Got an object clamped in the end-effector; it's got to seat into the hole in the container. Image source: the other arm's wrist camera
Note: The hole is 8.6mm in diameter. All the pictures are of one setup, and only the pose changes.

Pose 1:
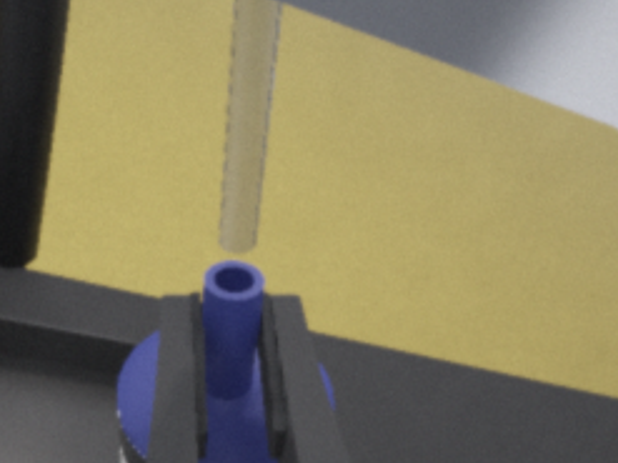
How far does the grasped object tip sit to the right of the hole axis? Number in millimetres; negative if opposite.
0

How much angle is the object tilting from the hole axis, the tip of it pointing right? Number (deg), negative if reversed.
0.0

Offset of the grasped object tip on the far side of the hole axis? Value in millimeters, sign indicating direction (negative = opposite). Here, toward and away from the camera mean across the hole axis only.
0

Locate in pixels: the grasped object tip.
(237, 242)

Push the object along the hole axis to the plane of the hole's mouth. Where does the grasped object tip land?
(234, 279)

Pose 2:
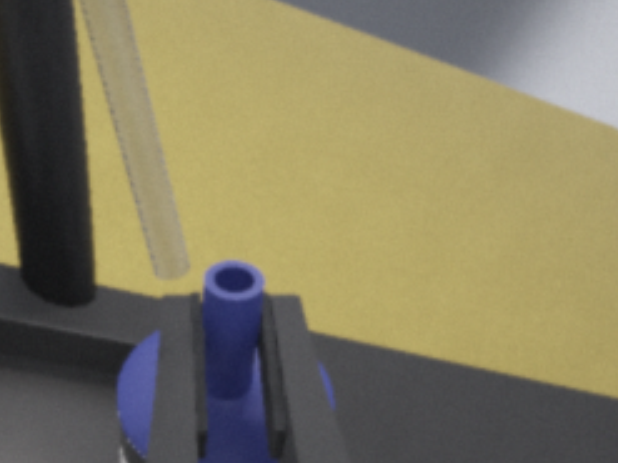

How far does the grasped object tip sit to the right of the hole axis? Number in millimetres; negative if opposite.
-13

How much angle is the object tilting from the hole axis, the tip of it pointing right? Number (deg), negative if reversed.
13.4

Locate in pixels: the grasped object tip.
(172, 270)

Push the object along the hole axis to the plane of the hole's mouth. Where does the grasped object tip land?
(172, 278)

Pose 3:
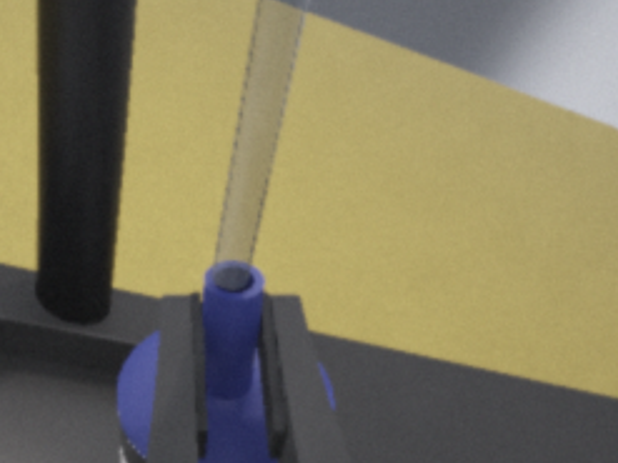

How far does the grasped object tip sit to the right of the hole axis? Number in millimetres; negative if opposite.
-1

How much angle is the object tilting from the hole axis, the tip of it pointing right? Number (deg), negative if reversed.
-4.6

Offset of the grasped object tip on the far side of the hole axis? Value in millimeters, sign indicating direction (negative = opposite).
-1

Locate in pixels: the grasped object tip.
(229, 276)

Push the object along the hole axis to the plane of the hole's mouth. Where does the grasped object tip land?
(229, 282)

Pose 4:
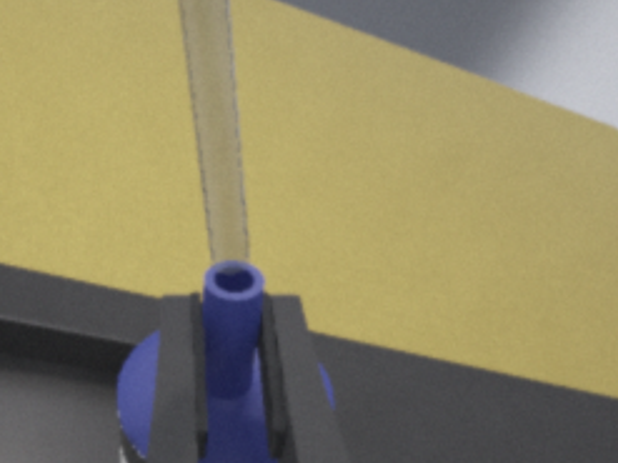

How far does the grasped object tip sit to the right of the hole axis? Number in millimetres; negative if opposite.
-1

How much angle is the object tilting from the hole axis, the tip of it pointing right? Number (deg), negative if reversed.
8.3

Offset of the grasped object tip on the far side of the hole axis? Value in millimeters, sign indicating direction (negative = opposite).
-6

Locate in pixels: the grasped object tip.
(230, 261)

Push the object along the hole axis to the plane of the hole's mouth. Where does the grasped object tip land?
(227, 297)

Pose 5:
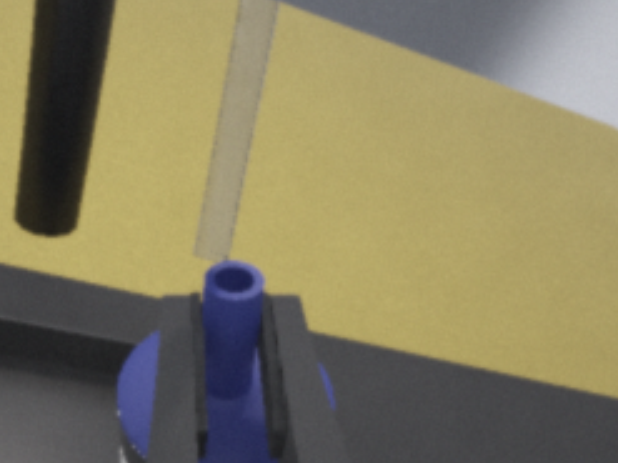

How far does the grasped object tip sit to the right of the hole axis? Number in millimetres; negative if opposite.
-5

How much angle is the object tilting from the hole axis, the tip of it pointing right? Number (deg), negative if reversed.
-6.9

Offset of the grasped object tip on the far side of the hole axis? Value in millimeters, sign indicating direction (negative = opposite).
2

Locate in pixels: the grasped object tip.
(210, 256)

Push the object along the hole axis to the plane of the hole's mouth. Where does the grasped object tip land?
(210, 270)
